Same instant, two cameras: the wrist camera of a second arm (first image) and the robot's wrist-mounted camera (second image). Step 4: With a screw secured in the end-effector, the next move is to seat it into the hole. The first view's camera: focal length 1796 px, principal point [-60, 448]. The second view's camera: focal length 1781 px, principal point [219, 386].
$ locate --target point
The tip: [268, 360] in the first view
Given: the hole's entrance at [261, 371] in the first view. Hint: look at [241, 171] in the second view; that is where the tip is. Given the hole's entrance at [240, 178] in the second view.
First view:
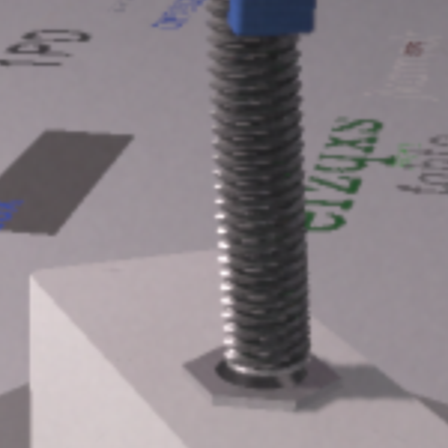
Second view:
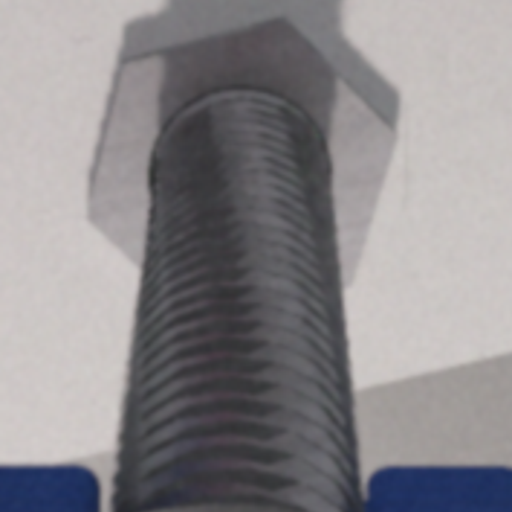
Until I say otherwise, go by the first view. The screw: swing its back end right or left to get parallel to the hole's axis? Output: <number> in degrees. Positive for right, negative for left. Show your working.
Tip at [268, 360]
50 mm back along its center line: [255, 93]
If it were straight, that would be at [285, 91]
The difference has a component of 29.1 px left
At about 5.92 px/mm, that's 29.1 / 5.92 = 4.9 mm
Its back end leans asin(4.9 / 50) = 6° that way, so its tip points right
Answer: 6
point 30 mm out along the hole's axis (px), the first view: [270, 214]
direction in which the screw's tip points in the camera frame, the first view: [0.12, 0.90, 0.42]
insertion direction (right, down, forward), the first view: [0.02, 0.90, 0.44]
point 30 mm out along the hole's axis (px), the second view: [241, 291]
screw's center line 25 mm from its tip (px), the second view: [239, 292]
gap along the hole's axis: 2.0 mm
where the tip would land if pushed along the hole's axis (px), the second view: [241, 165]
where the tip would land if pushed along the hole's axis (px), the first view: [267, 371]
